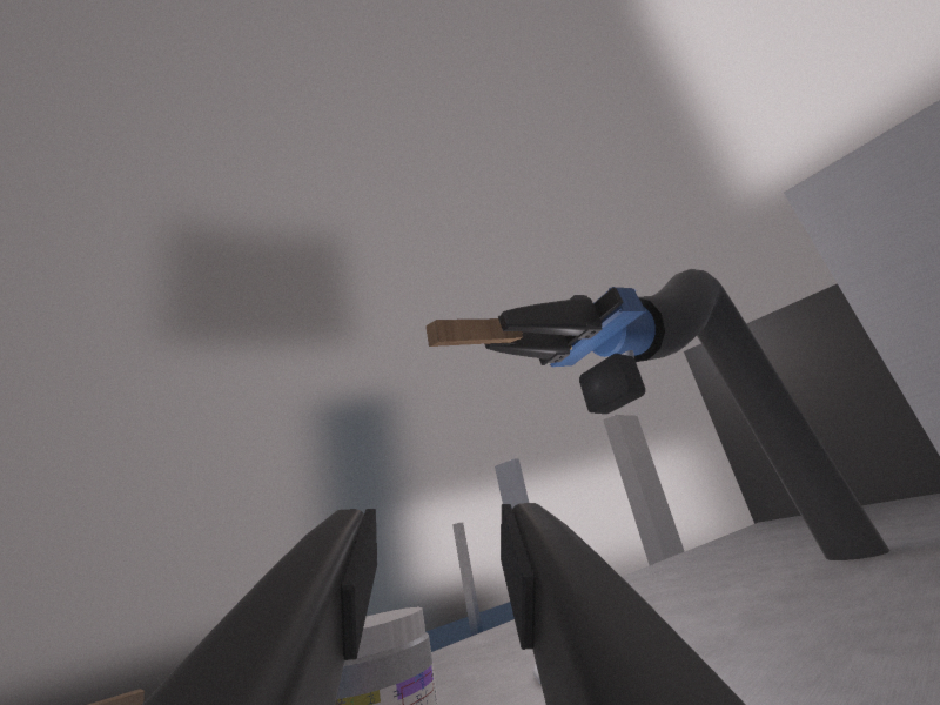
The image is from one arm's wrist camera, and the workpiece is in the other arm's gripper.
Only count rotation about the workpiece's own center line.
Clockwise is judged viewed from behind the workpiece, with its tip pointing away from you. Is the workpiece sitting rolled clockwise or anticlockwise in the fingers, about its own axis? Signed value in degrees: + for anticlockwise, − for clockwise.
17
